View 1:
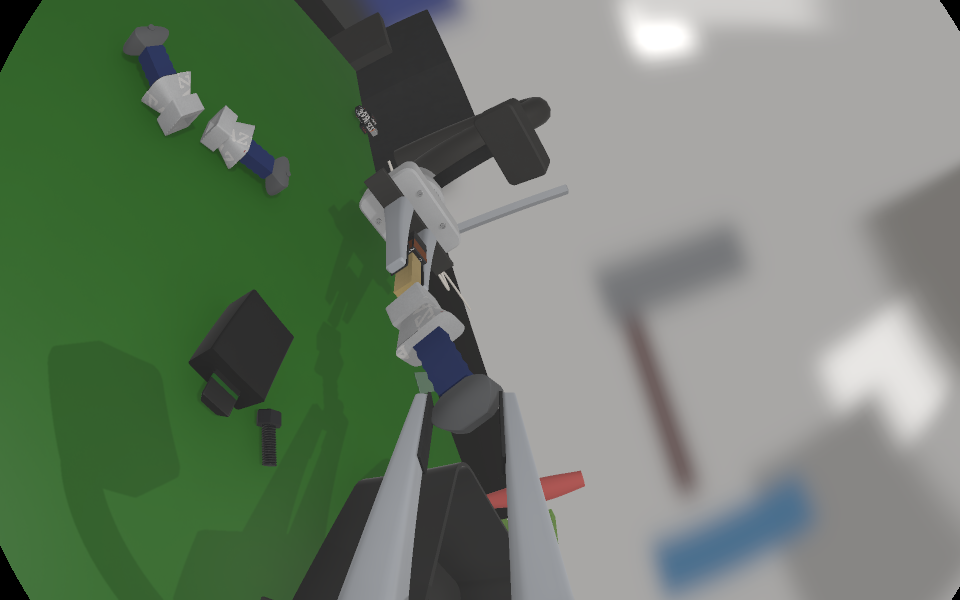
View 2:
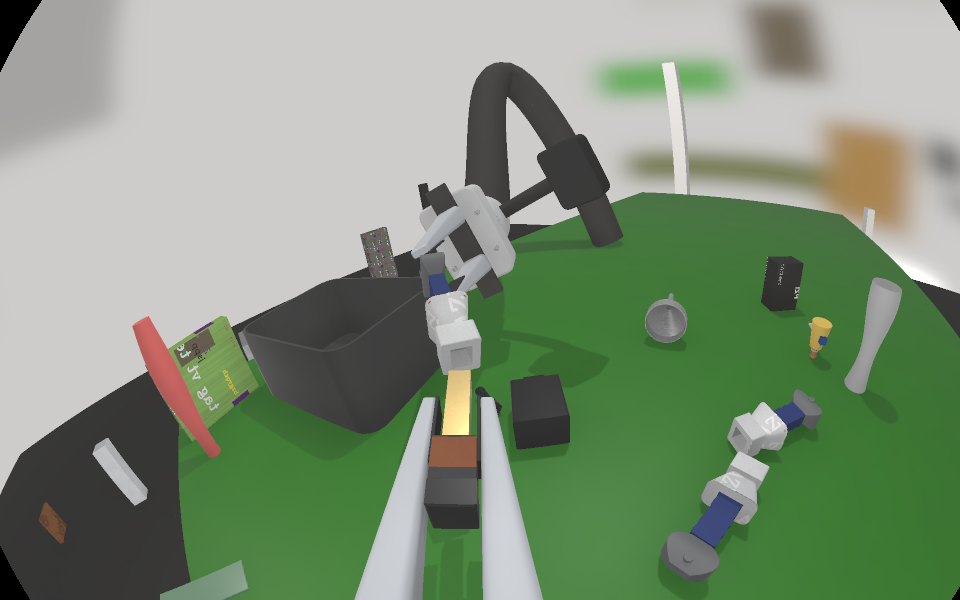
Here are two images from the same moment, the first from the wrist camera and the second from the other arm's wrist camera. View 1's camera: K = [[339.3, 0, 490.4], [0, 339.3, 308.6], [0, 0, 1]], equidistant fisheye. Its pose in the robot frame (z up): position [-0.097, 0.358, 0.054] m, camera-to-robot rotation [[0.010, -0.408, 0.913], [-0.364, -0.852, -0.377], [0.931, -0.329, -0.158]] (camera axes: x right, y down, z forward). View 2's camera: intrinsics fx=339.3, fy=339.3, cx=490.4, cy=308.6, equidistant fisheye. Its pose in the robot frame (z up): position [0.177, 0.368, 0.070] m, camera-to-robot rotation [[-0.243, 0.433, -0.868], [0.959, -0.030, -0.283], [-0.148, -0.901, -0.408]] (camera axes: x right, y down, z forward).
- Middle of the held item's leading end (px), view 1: [410, 303]
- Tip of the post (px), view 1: [407, 292]
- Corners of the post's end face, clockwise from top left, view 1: [393, 292], [411, 281], [421, 292], [403, 303]
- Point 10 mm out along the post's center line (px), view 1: [407, 303]
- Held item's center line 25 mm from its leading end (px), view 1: [428, 337]
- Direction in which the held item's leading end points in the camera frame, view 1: [-0.49, -0.63, 0.61]
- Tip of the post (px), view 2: [460, 381]
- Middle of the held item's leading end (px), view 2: [461, 357]
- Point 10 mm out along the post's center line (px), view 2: [461, 366]
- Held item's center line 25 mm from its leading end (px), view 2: [448, 320]
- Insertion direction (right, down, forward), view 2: [0.03, 0.51, -0.86]
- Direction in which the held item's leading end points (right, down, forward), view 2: [0.32, 0.64, -0.70]
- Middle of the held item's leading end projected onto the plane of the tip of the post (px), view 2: [460, 376]
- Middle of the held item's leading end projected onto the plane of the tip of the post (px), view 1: [411, 290]
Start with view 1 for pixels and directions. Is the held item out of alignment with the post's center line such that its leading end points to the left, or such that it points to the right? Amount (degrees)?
20° left
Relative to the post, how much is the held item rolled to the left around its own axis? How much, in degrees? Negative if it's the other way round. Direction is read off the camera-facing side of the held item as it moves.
1
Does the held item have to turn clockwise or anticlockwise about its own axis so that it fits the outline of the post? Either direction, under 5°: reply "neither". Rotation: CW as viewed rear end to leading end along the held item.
neither
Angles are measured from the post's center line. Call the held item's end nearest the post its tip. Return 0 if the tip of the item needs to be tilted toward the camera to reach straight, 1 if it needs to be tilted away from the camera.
1
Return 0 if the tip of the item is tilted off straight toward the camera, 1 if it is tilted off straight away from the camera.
0
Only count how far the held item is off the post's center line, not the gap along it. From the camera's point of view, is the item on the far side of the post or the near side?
The near side
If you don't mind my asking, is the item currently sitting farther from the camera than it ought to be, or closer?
closer
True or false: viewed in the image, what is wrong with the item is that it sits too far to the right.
True
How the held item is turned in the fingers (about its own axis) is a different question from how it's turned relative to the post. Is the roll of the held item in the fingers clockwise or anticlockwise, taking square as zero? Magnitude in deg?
25° anticlockwise
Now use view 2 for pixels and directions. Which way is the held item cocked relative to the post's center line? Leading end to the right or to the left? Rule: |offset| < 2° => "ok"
Right
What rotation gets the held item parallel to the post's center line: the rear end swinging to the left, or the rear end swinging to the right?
Right
